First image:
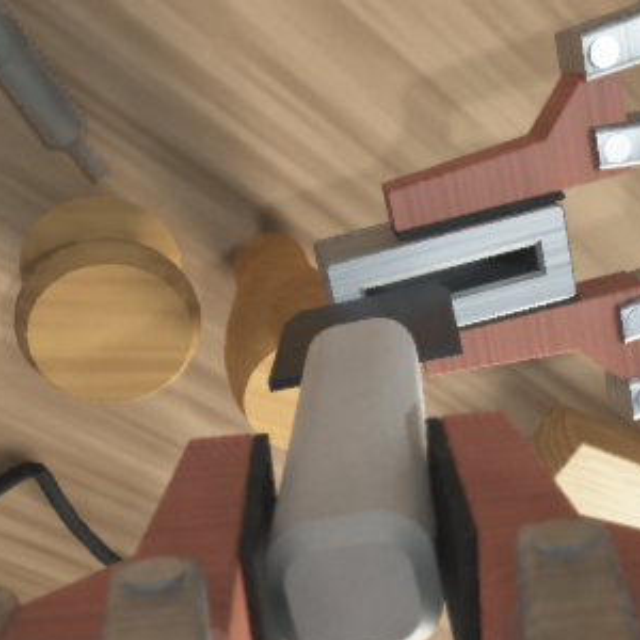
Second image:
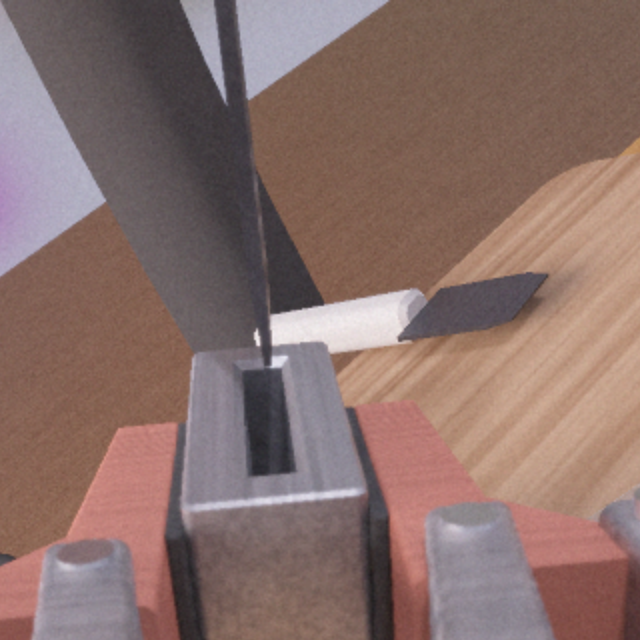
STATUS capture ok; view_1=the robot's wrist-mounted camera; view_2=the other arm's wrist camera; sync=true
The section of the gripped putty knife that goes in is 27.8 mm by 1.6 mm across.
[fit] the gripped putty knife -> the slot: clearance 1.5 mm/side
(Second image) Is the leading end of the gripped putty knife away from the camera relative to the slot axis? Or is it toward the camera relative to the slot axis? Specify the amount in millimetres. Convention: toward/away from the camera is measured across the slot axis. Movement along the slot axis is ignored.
15.3 mm away
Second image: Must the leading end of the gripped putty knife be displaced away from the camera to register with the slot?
No
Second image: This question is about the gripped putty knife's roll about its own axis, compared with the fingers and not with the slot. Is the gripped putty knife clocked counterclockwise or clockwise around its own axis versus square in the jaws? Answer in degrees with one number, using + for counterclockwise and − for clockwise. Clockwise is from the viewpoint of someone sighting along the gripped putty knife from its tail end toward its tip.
7
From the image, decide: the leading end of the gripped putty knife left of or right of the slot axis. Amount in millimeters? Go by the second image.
0.9 mm right
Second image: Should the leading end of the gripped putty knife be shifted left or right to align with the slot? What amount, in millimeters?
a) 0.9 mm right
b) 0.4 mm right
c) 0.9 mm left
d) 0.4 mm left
c
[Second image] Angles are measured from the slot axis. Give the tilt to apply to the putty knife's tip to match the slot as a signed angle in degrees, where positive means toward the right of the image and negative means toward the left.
-2°
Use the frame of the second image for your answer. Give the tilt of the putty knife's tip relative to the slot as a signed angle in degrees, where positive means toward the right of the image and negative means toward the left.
+2°
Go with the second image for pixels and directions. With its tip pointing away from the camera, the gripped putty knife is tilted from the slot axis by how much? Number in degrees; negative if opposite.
-8
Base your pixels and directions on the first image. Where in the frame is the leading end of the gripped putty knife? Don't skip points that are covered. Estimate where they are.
(367, 299)
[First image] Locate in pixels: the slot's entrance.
(453, 280)
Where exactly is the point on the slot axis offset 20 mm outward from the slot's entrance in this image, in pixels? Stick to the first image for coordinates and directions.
(476, 301)
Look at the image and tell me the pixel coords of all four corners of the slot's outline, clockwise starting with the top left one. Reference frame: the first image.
(364, 290), (536, 244), (540, 271), (370, 316)
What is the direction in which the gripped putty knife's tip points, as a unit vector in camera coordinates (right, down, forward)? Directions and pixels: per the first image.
[0.02, -0.46, 0.89]
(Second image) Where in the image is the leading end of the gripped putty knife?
(268, 345)
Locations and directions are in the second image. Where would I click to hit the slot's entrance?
(265, 409)
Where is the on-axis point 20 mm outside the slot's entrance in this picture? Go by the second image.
(246, 210)
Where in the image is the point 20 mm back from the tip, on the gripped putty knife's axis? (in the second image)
(245, 162)
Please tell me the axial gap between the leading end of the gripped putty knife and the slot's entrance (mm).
1.7
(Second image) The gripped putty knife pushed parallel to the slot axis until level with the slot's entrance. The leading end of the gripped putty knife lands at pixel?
(269, 360)
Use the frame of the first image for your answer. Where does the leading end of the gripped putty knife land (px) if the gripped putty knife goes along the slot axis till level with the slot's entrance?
(366, 297)
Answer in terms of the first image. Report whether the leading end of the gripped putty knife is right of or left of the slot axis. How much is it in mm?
15.1 mm left
